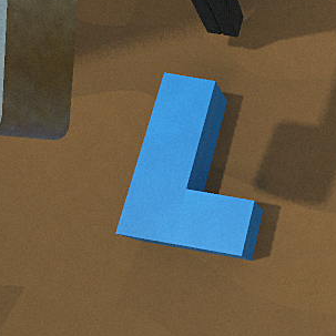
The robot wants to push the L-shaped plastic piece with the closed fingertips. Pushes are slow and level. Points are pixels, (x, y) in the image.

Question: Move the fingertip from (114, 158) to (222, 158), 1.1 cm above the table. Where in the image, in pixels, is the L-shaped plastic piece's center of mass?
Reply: (188, 179)

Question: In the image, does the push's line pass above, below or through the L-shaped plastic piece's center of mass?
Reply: Above it

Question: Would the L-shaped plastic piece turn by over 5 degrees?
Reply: Yes.
